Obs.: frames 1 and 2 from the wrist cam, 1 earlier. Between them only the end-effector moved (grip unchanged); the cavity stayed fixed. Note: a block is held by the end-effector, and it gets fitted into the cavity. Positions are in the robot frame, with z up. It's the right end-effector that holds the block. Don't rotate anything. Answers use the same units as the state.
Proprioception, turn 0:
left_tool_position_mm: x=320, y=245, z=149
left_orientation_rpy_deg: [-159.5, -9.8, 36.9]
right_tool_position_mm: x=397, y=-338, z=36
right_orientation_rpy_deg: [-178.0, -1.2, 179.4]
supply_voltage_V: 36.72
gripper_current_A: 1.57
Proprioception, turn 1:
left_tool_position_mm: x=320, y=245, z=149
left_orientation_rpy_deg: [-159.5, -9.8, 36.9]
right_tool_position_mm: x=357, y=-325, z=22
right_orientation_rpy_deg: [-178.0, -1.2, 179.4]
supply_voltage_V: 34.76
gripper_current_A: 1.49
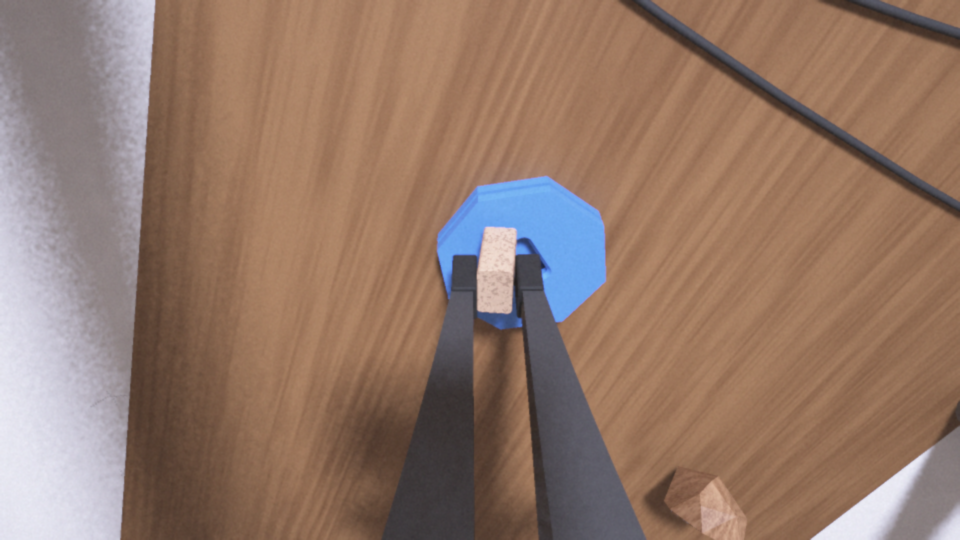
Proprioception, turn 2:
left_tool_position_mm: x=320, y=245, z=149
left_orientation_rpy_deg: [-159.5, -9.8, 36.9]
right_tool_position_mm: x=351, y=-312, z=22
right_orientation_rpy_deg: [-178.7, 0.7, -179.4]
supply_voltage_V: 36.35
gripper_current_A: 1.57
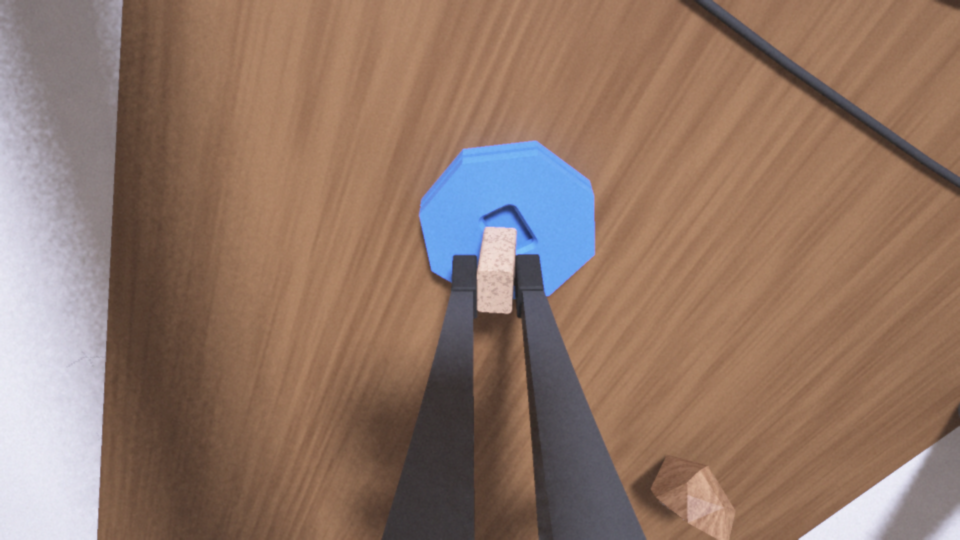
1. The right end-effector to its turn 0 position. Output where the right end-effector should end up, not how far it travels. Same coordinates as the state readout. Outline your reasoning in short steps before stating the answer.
Now at x=351, y=-312, z=22
Move by x=46, y=-26, z=14
x: 351 + 46 = 397
y: -312 - 26 = -338
z: 22 + 14 = 36
Answer: x=397, y=-338, z=36
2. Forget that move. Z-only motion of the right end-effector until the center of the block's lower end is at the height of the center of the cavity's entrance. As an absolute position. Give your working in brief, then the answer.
Now at x=351, y=-312, z=22
Move by x=0, y=0, z=-3
x: 351 + 0 = 351
y: -312 + 0 = -312
z: 22 - 3 = 19
Answer: x=351, y=-312, z=19
